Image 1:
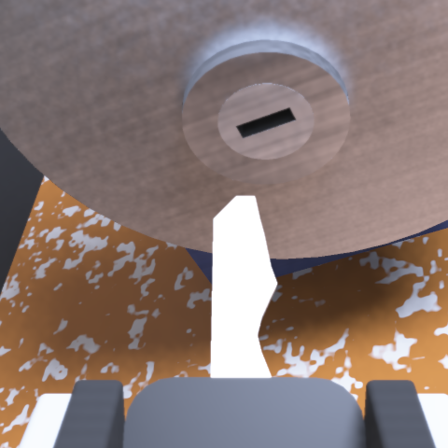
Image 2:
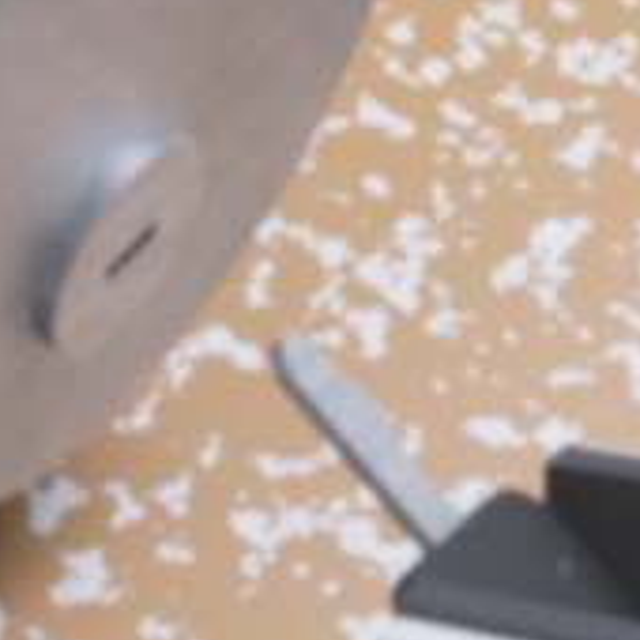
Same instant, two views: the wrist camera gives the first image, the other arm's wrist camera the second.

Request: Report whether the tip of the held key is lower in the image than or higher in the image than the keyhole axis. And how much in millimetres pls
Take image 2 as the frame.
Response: higher, 0.4 mm
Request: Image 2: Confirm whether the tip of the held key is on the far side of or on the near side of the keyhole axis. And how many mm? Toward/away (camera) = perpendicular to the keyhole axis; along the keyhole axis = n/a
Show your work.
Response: Image 2: leading end at [280, 337], keyhole at [131, 251]
Image 1: leading end at [245, 199], keyhole at [265, 122]
Let g be the gap along the axis, d the offset away from image 2's camera, and s the offset downward in image 2
s ≈ -0.4 mm
In image 2 it looks 15.6 mm out along the axis: 0.94 g + 0.34 d = 15.6
In image 1 it looks -2.8 mm across the axis (right is positive): 0.84 d - 0.55 s = -2.8
Solving: g = 17.9 mm, d = -3.6 mm
=> near side, 3.6 mm
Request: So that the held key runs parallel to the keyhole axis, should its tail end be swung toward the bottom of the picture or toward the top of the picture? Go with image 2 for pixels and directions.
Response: up
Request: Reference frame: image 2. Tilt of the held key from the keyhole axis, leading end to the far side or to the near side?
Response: near side
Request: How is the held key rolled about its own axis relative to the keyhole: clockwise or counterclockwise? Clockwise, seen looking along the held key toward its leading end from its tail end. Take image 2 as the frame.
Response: clockwise
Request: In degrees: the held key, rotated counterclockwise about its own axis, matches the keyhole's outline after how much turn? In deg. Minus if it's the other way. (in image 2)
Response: 24
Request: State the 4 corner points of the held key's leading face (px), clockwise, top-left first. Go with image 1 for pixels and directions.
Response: [236, 196], [254, 196], [254, 202], [236, 202]
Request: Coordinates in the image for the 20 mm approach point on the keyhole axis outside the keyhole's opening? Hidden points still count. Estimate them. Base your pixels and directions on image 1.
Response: [268, 223]
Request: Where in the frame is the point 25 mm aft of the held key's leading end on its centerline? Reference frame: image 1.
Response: [244, 400]
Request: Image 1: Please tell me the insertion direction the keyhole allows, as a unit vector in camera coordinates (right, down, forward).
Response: [0.00, -0.71, 0.70]
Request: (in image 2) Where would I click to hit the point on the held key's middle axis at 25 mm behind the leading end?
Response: [464, 552]
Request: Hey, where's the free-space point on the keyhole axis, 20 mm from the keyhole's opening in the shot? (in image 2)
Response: [305, 357]
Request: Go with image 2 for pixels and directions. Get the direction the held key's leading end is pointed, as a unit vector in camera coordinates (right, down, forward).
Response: [-0.62, -0.76, 0.20]
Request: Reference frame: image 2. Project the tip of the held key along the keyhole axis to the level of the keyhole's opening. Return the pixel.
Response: [122, 241]
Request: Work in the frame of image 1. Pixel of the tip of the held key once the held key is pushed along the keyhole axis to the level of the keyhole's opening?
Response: [245, 110]
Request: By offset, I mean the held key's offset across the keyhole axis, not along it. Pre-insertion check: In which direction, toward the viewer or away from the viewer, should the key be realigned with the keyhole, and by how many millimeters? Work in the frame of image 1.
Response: Away from the viewer, 2.3 mm
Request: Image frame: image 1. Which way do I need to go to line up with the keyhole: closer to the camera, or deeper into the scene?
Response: Deeper into the scene.
